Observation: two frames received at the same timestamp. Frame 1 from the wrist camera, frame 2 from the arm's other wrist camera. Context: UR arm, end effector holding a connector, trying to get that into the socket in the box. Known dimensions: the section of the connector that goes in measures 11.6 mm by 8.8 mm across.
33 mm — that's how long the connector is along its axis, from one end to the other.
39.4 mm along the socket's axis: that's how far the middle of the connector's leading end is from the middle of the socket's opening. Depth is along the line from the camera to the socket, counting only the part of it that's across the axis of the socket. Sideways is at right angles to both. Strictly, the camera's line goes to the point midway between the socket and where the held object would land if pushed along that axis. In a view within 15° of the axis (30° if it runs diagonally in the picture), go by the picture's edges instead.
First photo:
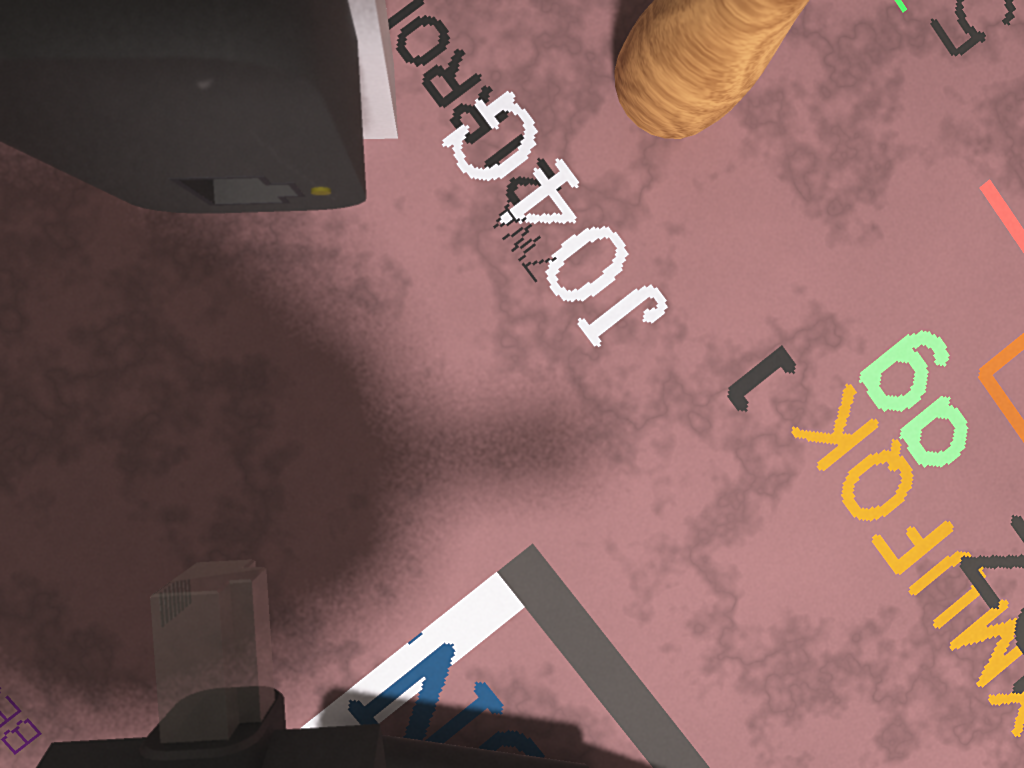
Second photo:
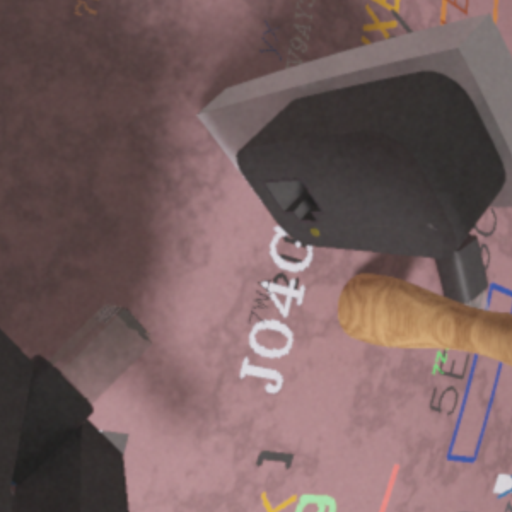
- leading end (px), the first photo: x=206, y=575
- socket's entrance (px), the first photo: x=234, y=191
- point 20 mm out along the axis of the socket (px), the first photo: x=247, y=387
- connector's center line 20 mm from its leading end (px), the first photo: x=219, y=762
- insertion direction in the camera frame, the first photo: [-0.05, -1.00, -0.05]
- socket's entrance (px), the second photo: x=292, y=196
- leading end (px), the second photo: x=128, y=318
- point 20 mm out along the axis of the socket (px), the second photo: x=223, y=266
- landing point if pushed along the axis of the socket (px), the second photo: x=274, y=173
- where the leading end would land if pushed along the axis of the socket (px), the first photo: x=180, y=194
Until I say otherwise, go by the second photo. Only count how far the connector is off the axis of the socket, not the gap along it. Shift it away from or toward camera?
Away
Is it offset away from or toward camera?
Toward
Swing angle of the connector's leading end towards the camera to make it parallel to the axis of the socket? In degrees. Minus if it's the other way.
0
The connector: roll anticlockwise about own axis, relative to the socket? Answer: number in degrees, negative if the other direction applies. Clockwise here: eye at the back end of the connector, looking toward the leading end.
5
